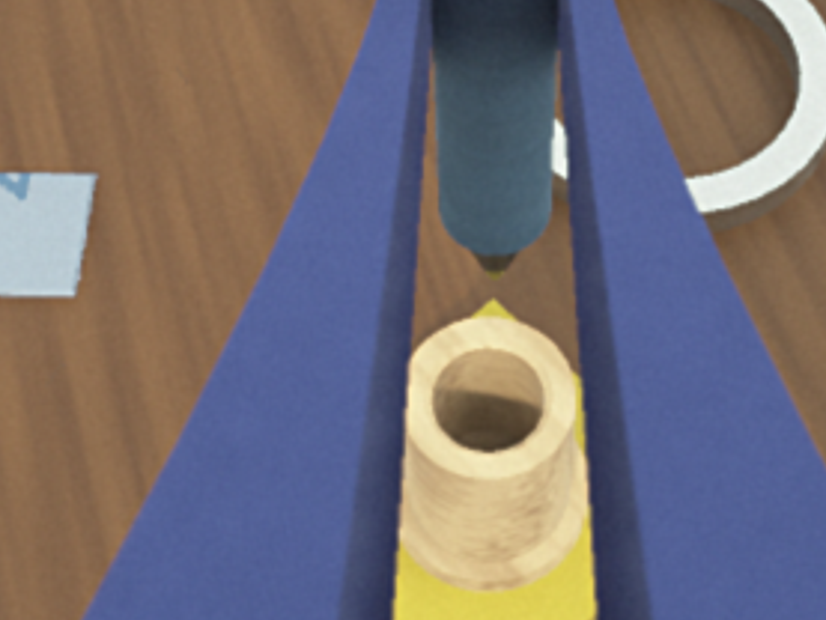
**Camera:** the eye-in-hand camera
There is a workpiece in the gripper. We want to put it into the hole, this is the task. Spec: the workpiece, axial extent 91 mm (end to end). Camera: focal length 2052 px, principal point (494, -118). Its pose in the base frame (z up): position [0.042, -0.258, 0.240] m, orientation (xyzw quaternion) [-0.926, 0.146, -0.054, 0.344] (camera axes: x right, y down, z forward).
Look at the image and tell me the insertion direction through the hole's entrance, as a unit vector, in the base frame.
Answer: [0.00, 0.00, -1.00]
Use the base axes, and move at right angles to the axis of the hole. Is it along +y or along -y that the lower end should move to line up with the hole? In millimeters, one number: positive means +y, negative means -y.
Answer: 1
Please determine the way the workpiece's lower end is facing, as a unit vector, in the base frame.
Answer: [0.00, 0.00, -1.00]
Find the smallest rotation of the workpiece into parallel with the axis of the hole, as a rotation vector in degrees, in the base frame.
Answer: [0, 0, 0]
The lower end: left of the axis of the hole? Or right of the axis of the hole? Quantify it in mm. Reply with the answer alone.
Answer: 1 mm right
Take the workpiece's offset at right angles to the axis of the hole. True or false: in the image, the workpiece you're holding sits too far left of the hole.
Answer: False
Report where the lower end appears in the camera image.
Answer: (494, 275)
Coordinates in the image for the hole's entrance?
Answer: (488, 395)
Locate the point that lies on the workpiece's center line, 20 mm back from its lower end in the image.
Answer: (494, 158)
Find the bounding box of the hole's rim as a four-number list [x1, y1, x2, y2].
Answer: [431, 344, 544, 448]
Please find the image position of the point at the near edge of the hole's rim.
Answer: (488, 449)
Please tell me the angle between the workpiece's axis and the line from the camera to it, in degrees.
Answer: 30
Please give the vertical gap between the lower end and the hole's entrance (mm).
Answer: 25
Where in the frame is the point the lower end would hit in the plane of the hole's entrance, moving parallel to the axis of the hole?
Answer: (494, 399)
